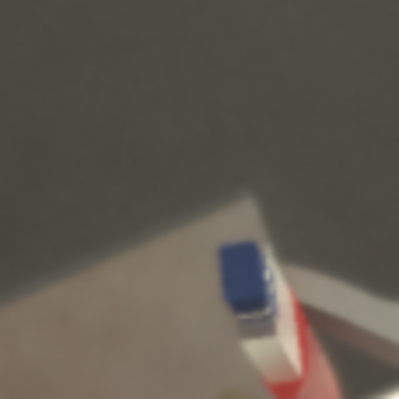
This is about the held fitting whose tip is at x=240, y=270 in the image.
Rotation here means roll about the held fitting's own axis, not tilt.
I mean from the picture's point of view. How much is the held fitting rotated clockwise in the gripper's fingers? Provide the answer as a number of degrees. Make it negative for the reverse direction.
-28
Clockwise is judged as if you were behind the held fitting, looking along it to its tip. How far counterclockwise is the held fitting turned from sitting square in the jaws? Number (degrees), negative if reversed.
-28
